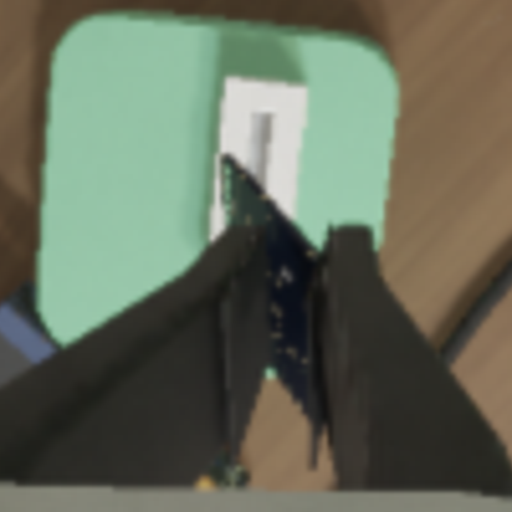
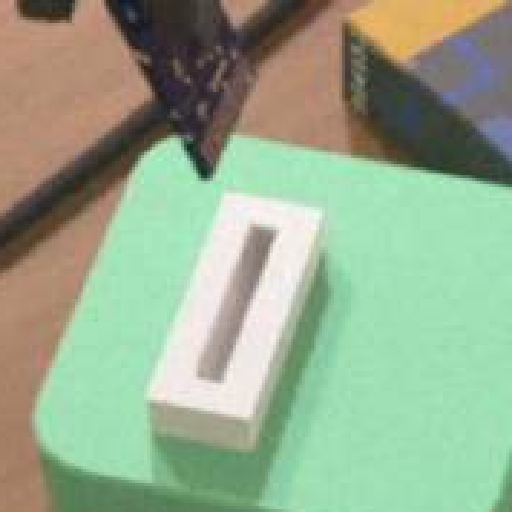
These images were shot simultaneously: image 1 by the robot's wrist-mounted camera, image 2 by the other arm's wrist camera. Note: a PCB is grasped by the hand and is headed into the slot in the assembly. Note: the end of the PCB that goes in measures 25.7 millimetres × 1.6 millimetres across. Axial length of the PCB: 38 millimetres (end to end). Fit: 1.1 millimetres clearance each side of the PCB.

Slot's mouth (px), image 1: [254, 188]
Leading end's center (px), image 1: [226, 228]
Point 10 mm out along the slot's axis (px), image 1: [247, 199]
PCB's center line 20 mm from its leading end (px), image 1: [272, 286]
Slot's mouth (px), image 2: [237, 301]
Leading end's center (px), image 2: [231, 127]
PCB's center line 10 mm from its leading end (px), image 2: [194, 57]
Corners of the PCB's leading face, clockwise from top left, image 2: [247, 79], [258, 75], [213, 179], [201, 183]
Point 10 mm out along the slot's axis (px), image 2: [233, 250]
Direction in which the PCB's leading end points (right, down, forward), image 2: [0.38, 0.71, 0.59]
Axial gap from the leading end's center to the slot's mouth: 31.4 mm
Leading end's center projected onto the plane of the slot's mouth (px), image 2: [243, 299]
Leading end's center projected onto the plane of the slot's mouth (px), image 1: [250, 191]

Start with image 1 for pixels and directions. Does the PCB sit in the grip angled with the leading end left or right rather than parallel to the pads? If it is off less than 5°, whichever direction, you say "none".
Left

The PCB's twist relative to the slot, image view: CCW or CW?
CCW

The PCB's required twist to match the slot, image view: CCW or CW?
CW

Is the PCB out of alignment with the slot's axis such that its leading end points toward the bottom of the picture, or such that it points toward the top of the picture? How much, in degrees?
14° up

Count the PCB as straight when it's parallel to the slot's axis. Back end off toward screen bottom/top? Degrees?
Toward screen bottom, 14°

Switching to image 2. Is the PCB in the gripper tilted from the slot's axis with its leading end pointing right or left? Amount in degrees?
23° right
